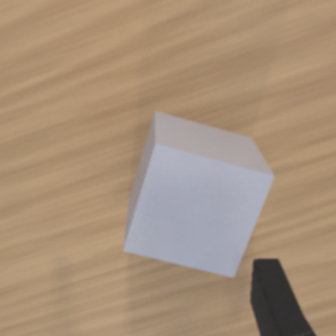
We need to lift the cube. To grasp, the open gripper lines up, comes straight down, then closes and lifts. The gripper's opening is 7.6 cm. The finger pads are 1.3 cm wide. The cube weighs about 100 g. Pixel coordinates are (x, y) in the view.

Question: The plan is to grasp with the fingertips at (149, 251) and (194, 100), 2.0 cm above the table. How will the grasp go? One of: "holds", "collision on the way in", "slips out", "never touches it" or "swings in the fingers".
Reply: holds
